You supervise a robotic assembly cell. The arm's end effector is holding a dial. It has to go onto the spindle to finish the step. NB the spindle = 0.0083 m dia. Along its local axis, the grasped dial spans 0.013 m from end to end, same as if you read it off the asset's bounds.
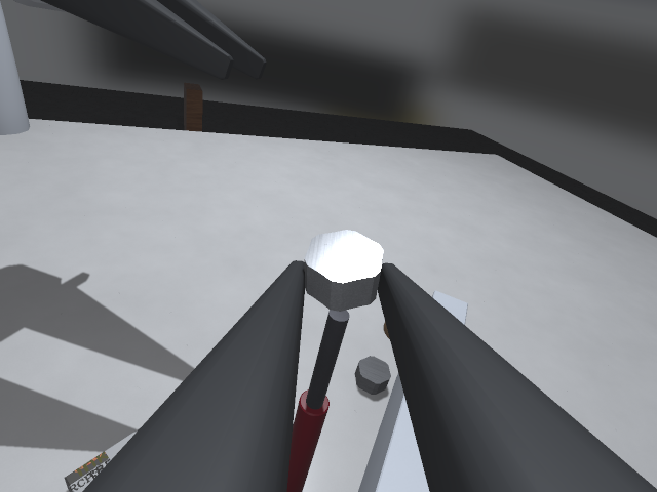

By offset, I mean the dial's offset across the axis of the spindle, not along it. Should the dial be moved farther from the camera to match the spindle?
Yes

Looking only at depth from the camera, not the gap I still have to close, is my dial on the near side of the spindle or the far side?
It's on the near side.

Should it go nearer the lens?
No

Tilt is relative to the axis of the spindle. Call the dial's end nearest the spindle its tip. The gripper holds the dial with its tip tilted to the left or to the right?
The tip is tilted to the right.

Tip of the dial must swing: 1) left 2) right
1

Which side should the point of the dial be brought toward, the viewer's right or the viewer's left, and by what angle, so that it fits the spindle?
The viewer's left, 7°

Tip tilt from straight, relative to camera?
10° away from the camera.

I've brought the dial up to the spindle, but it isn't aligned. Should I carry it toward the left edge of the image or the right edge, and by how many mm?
The right edge, 2 mm
